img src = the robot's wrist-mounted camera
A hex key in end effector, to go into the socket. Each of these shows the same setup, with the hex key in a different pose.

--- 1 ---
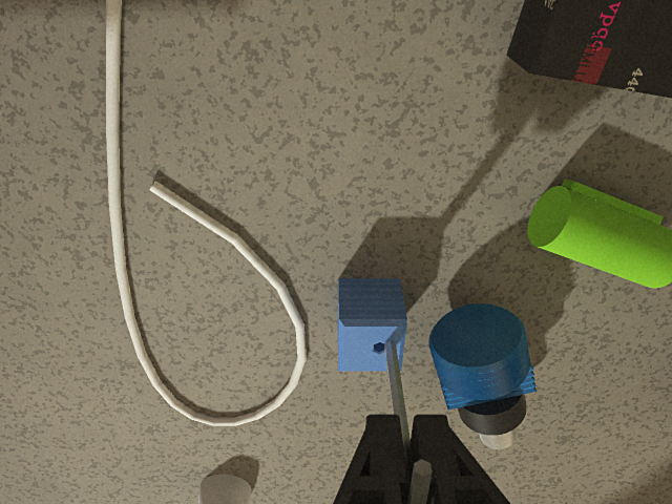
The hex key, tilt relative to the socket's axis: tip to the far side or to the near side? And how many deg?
0°
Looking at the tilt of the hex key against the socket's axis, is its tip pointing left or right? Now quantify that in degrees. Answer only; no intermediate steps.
0°
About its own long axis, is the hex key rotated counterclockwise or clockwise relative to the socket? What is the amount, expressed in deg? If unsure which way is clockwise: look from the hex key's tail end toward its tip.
0°
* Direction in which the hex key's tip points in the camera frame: [-0.01, -0.55, 0.83]

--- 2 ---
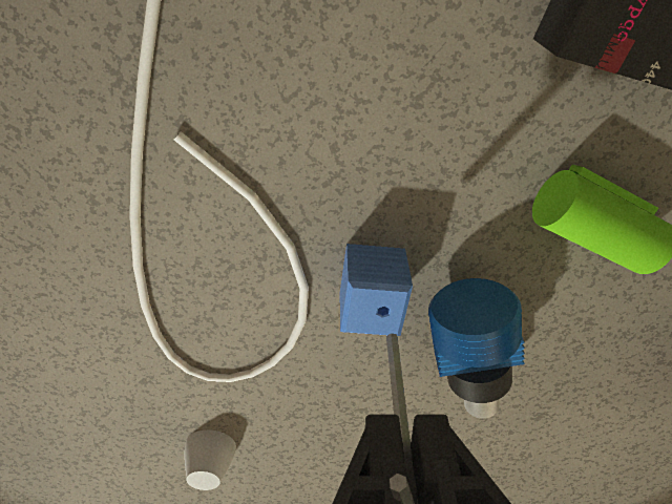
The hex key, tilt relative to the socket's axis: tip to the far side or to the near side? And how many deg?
4° to the near side
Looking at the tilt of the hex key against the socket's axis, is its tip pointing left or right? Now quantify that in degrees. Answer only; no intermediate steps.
1° right
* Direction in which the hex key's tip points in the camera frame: [0.00, -0.63, 0.78]

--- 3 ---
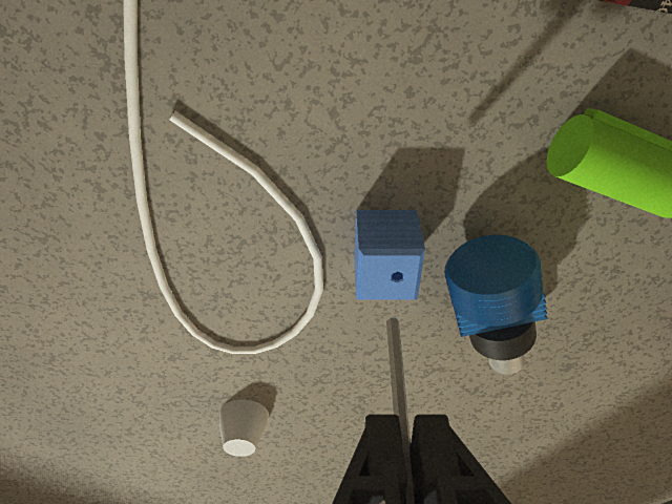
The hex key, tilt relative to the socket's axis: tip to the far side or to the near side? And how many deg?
11° to the near side
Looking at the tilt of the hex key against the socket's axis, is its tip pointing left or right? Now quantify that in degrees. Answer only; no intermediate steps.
2° right
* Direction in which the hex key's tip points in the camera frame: [-0.01, -0.78, 0.62]

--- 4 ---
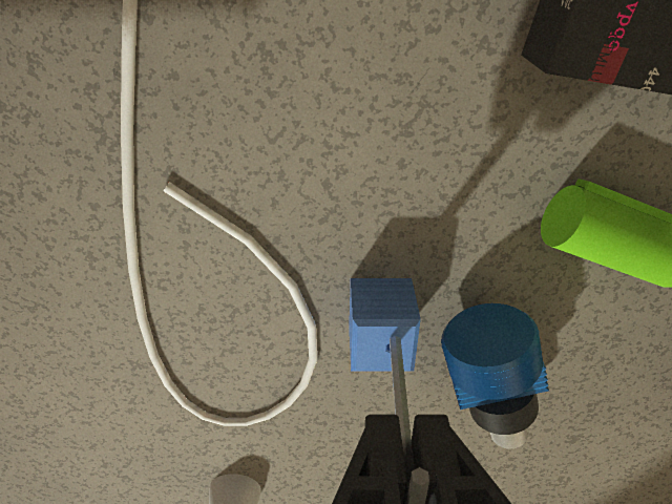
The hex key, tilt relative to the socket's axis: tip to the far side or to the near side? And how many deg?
3° to the near side
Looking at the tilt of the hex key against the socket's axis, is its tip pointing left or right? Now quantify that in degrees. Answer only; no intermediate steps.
2° right
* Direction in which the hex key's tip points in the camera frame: [0.02, -0.60, 0.80]

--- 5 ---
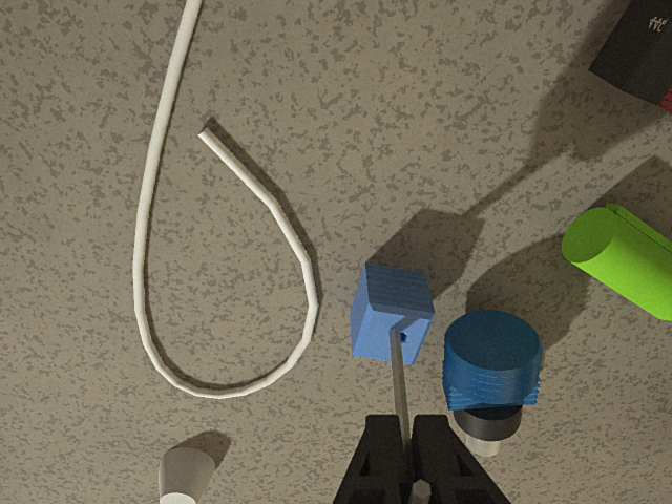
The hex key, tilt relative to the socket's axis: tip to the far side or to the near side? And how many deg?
9° to the near side
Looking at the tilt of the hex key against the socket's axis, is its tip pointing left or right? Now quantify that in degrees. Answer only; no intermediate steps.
3° right
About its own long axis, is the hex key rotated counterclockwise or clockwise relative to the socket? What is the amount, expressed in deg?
12° counterclockwise
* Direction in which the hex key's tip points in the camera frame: [0.01, -0.67, 0.74]

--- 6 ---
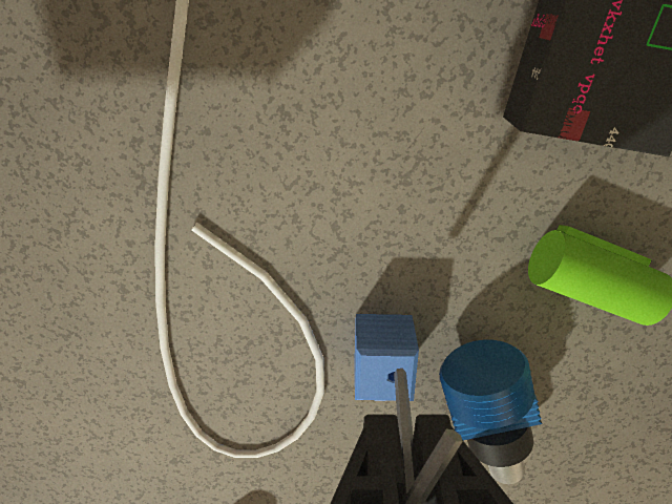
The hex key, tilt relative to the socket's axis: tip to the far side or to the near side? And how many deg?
10° to the far side
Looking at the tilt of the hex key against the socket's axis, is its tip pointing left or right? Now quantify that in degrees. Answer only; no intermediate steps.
1° right
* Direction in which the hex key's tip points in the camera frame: [0.07, -0.29, 0.96]

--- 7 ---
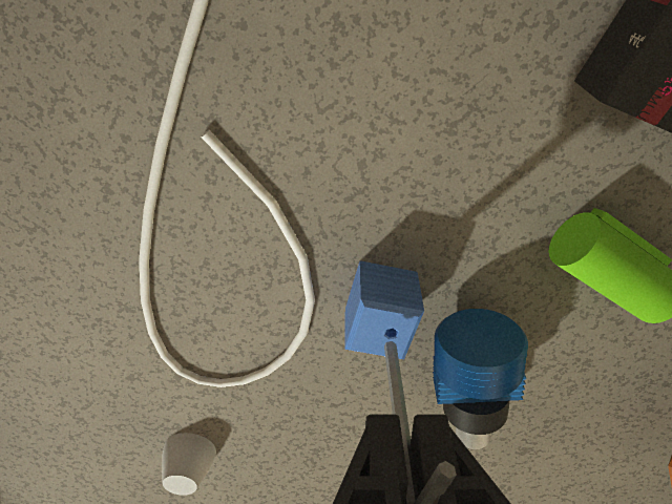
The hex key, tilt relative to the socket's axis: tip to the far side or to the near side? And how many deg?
0°
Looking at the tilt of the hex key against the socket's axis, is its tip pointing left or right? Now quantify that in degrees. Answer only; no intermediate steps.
2° left
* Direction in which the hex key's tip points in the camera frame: [-0.01, -0.55, 0.83]

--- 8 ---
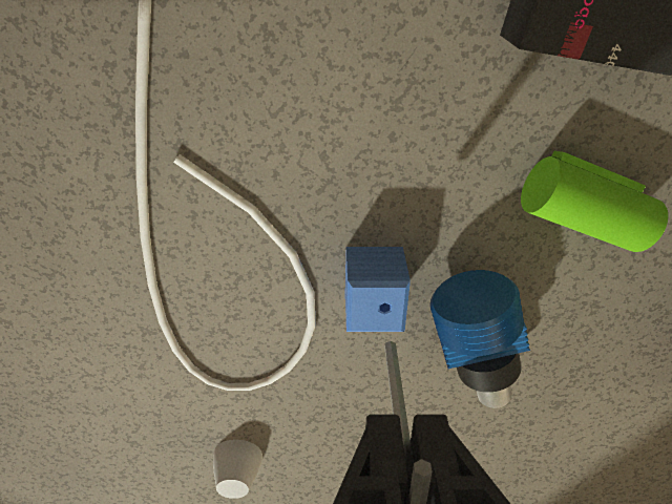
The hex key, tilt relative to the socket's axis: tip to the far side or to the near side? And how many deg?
0°
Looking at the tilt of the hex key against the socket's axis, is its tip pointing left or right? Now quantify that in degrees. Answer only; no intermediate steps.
0°
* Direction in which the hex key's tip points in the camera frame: [-0.01, -0.55, 0.83]
